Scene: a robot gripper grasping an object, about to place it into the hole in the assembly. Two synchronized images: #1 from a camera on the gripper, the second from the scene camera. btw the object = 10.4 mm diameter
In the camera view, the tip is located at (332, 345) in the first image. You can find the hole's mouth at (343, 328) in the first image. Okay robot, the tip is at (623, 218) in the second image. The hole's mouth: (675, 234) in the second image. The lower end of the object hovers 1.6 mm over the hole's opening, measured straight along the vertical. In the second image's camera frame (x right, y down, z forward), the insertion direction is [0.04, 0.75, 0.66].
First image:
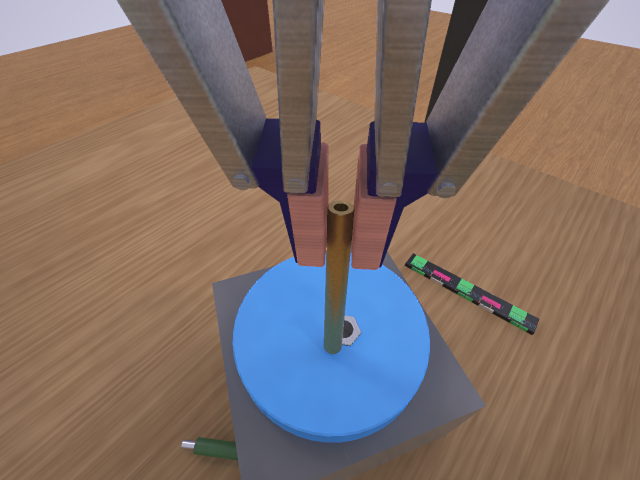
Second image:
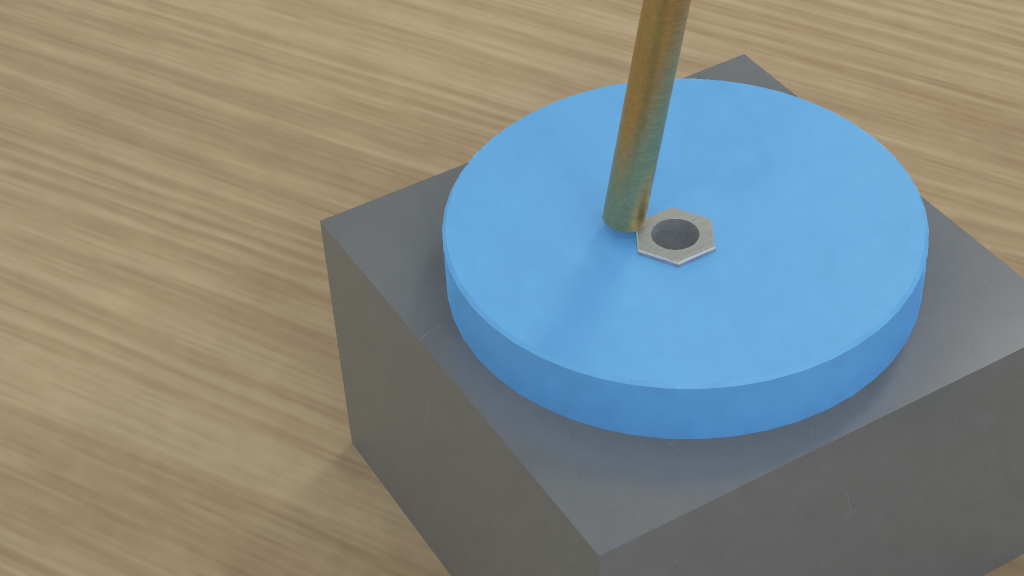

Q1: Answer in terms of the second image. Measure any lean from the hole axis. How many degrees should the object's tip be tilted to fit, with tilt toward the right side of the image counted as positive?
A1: 9°

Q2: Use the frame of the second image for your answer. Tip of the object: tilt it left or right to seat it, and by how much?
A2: Right by 9°

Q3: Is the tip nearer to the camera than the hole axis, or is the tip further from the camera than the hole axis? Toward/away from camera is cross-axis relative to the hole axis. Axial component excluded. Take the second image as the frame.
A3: Further

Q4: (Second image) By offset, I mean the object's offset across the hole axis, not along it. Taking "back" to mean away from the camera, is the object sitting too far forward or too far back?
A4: too far back

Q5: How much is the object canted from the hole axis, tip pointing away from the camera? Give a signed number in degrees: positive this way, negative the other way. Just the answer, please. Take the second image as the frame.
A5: -1
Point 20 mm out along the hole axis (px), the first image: (345, 312)
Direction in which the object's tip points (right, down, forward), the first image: [-0.01, 0.78, 0.63]
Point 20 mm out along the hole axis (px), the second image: (676, 167)
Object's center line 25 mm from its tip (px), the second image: (640, 134)
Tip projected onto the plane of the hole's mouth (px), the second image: (623, 223)
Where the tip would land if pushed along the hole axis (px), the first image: (332, 347)
